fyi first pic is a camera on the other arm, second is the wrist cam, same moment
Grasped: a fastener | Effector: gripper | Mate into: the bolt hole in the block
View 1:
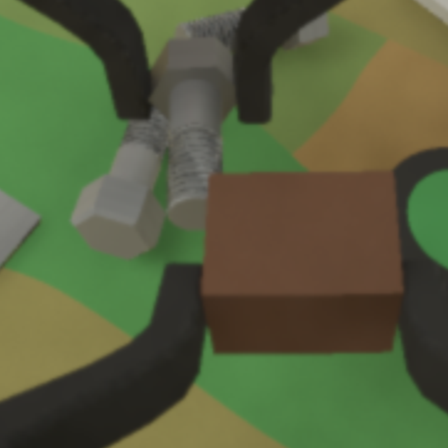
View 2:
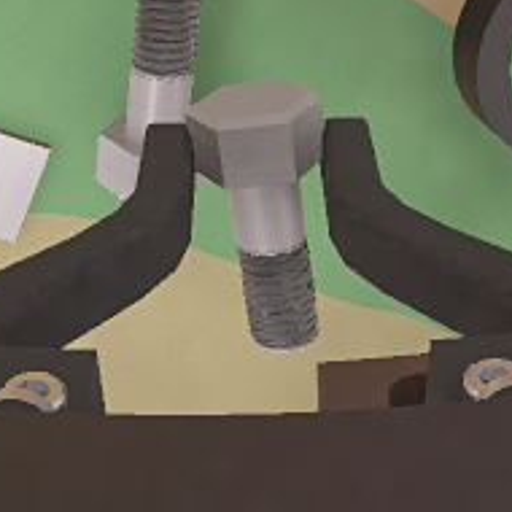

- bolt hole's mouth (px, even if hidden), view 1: (304, 205)
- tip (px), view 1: (195, 214)
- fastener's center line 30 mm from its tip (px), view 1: (195, 89)
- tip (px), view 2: (285, 335)
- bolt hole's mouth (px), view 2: (424, 395)
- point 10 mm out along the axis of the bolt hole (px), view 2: (426, 341)
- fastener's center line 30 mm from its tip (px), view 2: (258, 147)
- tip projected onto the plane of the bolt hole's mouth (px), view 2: (287, 360)
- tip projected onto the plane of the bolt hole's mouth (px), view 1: (194, 239)
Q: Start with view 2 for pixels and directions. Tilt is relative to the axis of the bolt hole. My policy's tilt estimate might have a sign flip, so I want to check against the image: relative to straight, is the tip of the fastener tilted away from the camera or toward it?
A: The tip is tilted toward the camera.
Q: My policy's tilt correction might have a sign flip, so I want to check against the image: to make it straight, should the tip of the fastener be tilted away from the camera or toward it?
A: The tip should be tilted away from the camera.
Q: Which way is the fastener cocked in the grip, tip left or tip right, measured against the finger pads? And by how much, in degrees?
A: right, 5.9°
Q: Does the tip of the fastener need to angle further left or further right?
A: Further left
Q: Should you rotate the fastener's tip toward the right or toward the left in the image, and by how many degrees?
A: Toward the left, 4.5°
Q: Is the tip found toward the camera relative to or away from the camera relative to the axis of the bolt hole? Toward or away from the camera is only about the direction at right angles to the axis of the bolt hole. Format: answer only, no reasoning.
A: away
